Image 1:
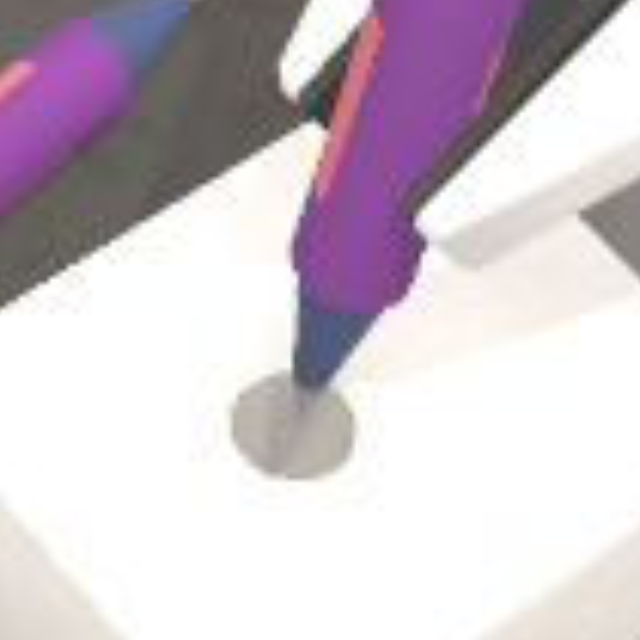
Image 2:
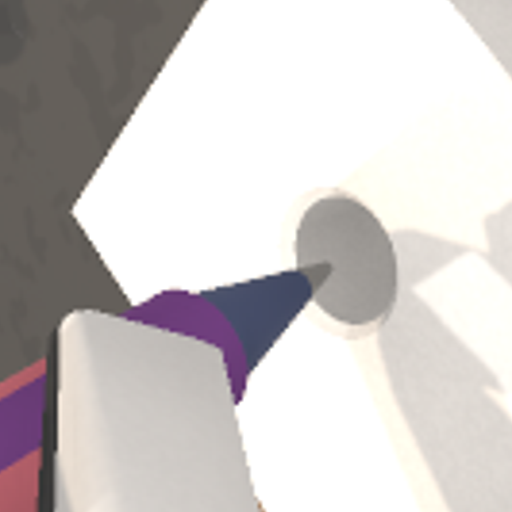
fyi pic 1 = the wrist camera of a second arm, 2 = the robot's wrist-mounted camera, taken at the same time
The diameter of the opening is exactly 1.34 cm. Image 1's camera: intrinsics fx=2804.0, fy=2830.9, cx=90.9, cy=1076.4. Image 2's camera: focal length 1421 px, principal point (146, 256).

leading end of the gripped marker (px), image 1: (297, 413)
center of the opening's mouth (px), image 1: (294, 419)
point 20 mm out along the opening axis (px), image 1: (320, 296)
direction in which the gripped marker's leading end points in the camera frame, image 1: [-0.18, 0.47, 0.86]
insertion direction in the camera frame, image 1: [-0.06, 0.37, 0.93]
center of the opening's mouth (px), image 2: (335, 263)
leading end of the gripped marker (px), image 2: (327, 267)
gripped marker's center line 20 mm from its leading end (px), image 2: (202, 346)
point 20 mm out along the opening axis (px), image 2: (189, 314)
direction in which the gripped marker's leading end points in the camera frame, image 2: [0.65, -0.35, 0.68]
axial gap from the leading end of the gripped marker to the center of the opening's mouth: 1.1 mm
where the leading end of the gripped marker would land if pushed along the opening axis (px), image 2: (335, 265)
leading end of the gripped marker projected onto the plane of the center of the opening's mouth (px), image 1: (296, 420)

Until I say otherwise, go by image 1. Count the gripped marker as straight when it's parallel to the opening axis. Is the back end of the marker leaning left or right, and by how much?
Right, 6°

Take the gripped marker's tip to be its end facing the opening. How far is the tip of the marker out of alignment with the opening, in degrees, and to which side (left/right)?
6 degrees, left

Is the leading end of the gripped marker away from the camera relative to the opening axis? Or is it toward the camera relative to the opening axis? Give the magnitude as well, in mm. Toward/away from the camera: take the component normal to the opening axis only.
0.1 mm toward

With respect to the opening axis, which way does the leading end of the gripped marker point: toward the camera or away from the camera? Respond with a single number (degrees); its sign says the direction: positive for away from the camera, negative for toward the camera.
-8

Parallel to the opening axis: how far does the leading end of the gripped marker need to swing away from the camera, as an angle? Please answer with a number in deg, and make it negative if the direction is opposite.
8
